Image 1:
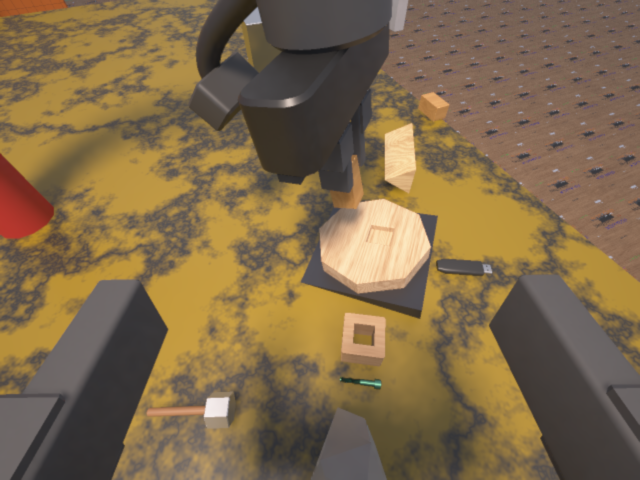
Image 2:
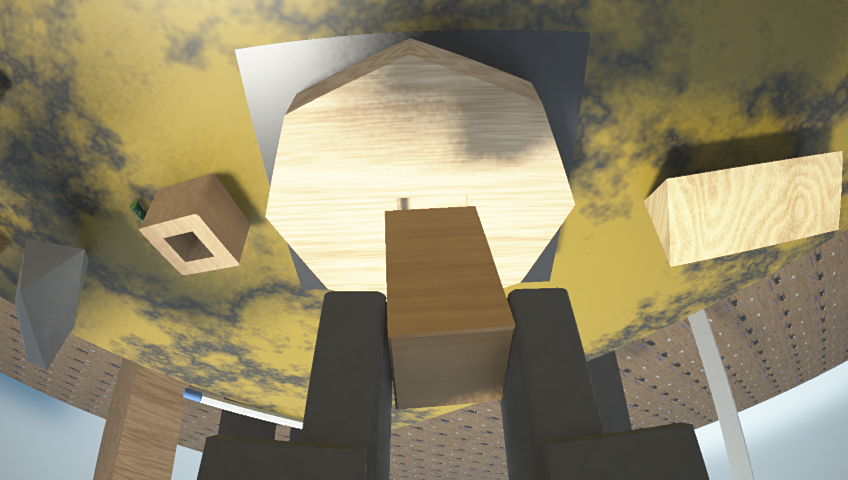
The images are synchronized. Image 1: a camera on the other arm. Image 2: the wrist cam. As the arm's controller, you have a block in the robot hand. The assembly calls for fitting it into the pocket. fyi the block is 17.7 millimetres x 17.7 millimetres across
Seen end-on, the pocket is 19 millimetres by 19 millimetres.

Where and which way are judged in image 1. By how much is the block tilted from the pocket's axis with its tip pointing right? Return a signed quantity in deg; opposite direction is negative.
6
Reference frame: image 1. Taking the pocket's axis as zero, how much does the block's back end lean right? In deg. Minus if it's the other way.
-6
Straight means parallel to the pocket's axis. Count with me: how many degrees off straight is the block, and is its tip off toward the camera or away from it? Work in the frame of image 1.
7 degrees, toward the camera.
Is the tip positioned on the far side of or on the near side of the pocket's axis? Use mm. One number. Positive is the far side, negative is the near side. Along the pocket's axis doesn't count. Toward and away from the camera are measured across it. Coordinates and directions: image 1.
5.7
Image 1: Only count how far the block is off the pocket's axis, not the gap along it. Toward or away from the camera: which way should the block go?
Toward the camera
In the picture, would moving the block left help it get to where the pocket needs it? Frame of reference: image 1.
No
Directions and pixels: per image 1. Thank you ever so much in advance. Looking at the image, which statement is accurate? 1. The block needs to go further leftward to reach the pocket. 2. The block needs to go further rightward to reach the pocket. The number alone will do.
2
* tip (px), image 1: (349,201)
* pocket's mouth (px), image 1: (379,234)
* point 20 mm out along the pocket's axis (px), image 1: (379,217)
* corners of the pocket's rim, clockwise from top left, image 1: (371,224), (394,227), (389,245), (365,241)
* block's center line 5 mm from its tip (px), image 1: (347,195)
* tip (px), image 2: (430,244)
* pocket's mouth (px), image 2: (434,224)
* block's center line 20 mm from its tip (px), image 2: (441,311)
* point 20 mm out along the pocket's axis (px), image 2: (436,274)
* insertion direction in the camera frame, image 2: [-0.02, -0.67, 0.75]
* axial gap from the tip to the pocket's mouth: 33.7 mm
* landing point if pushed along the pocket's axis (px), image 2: (428,157)
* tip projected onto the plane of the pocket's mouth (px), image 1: (352,230)
